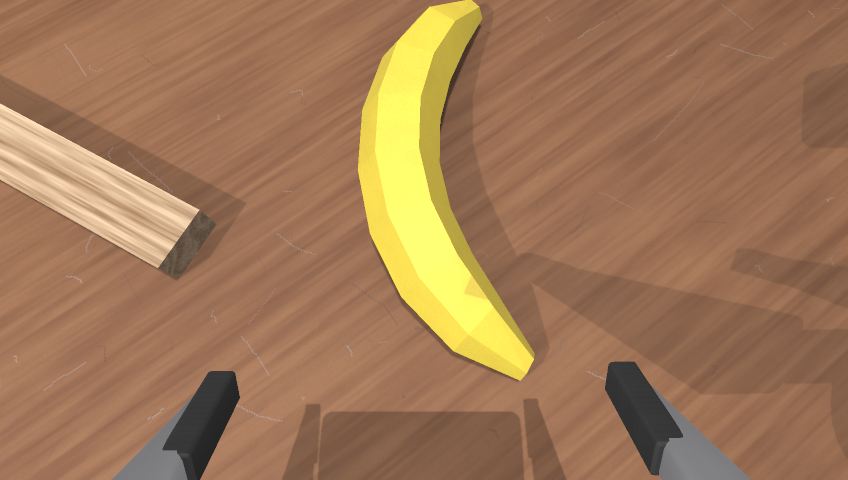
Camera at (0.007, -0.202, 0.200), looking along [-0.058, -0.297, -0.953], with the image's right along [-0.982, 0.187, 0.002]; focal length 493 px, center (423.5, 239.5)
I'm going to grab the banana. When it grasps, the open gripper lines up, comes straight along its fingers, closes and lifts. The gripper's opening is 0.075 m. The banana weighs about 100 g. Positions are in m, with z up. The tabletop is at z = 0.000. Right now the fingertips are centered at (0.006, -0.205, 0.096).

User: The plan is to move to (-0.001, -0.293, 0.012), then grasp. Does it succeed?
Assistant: Yes.

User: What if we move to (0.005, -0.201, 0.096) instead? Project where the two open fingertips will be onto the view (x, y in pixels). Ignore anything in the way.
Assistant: (248, 403) and (619, 394)
